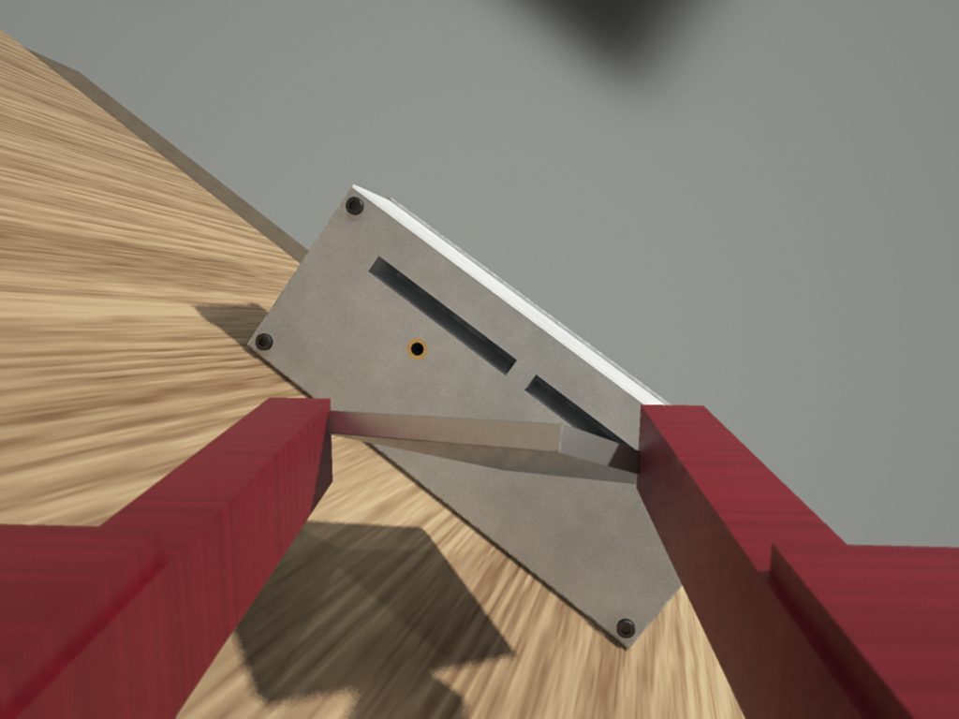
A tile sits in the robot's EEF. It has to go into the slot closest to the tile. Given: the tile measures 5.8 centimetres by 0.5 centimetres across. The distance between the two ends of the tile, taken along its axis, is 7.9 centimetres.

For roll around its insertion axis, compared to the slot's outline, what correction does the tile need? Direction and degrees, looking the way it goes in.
Clockwise 35°
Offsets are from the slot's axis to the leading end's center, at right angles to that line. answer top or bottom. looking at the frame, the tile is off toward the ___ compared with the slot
bottom
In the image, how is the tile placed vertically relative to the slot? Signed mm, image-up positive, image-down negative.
-3.3 mm
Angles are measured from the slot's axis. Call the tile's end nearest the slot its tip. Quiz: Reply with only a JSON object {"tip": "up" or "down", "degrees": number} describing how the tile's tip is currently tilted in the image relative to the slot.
{"tip": "down", "degrees": 17}
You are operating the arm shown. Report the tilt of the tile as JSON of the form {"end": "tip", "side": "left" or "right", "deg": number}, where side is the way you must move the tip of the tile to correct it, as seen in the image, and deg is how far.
{"end": "tip", "side": "left", "deg": 22}
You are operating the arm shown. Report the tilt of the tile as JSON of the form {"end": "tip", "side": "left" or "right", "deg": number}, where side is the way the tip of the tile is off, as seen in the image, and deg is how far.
{"end": "tip", "side": "right", "deg": 22}
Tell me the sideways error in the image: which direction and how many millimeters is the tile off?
Left, 1.2 mm
